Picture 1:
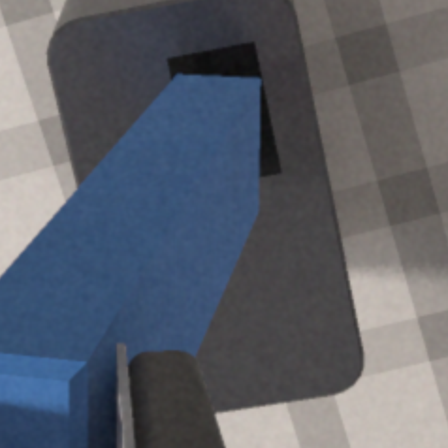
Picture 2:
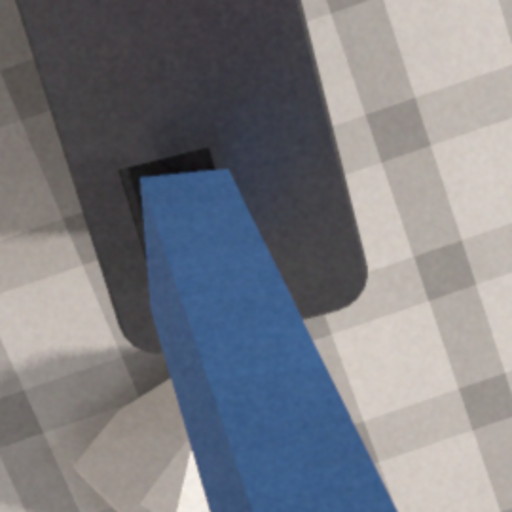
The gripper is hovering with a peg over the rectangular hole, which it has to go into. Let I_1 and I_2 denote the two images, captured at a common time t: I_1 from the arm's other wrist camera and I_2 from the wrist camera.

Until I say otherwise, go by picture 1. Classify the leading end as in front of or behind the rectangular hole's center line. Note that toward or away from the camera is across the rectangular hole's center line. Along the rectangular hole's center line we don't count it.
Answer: Behind

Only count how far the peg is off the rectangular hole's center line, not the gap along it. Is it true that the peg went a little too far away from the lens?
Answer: Yes

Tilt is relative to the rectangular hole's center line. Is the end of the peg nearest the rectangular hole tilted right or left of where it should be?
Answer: right

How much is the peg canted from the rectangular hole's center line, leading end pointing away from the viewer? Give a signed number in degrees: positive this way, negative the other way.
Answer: 5

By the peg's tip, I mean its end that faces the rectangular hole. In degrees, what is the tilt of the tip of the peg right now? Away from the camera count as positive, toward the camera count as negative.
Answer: +5°

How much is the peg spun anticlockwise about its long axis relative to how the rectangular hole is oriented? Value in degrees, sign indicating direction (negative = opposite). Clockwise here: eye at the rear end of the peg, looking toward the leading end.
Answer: -12
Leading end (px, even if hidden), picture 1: (219, 141)
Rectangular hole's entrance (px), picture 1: (224, 116)
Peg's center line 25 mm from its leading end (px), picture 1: (189, 189)
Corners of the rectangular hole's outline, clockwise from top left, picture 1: (166, 58), (254, 41), (282, 173), (195, 189)
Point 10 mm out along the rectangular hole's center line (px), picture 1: (225, 137)
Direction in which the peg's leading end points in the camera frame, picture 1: [0.26, -0.16, 0.95]
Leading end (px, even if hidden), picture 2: (187, 236)
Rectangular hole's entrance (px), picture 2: (183, 226)
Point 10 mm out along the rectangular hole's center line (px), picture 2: (181, 248)
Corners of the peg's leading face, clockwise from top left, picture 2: (148, 182), (218, 174), (224, 288), (157, 296)
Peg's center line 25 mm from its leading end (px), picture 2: (216, 311)
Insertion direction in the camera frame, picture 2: [-0.10, -0.33, 0.94]
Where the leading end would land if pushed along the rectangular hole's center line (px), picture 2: (188, 218)
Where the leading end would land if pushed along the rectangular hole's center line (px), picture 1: (218, 123)
